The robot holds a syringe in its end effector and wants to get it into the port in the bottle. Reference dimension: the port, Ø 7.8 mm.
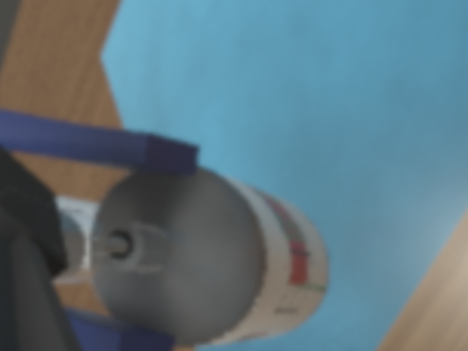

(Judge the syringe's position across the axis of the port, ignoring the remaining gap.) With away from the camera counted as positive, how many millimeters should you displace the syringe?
1.7 mm

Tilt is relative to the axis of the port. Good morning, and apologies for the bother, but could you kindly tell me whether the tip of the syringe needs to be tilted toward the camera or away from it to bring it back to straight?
Away

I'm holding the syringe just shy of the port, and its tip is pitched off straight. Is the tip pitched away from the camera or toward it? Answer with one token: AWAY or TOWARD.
TOWARD

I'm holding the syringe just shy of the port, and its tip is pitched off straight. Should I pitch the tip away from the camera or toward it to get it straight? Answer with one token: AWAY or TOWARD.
AWAY

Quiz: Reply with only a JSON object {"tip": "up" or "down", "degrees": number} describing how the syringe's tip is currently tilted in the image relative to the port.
{"tip": "up", "degrees": 4}

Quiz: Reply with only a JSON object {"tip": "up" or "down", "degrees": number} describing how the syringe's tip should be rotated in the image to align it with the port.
{"tip": "down", "degrees": 4}
